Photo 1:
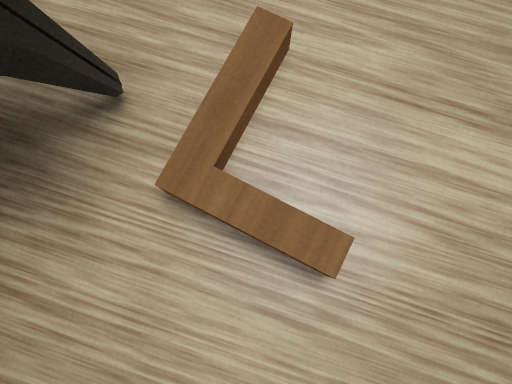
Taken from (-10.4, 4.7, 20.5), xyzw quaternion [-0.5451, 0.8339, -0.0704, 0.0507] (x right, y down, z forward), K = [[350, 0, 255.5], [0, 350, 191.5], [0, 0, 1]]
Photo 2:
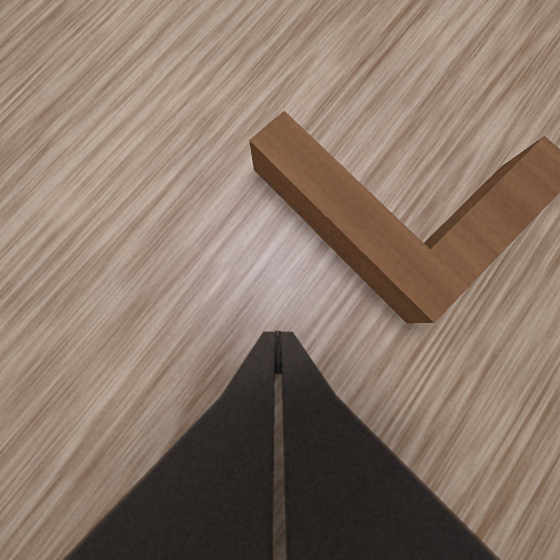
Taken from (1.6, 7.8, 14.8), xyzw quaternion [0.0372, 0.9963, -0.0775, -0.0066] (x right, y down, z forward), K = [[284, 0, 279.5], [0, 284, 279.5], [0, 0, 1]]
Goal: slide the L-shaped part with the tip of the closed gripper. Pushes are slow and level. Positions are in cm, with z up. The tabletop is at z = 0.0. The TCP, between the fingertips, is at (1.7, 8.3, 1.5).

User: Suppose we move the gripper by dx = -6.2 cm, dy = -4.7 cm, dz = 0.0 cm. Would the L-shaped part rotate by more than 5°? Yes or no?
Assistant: No

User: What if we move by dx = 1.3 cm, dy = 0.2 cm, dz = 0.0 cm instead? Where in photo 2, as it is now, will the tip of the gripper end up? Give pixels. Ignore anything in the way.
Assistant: (249, 342)

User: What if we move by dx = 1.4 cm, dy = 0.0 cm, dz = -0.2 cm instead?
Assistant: (247, 337)

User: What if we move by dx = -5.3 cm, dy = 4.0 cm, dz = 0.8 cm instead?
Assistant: (410, 424)
